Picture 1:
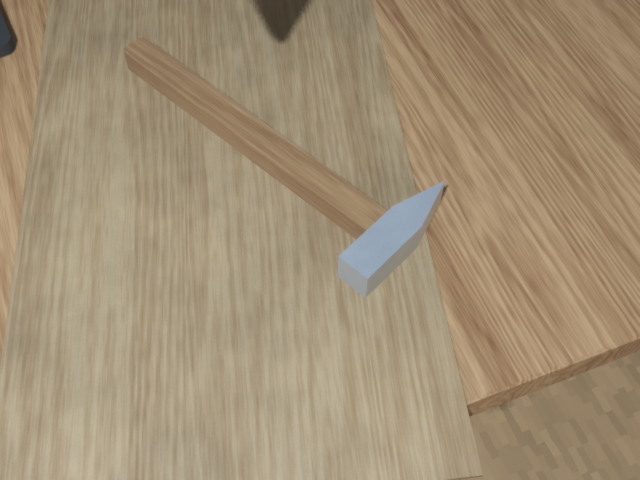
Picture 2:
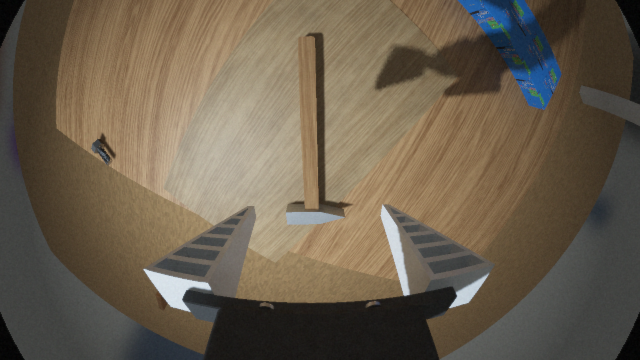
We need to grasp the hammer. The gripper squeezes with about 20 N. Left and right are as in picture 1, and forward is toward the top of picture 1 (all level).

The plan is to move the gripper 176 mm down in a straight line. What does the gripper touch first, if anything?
The table
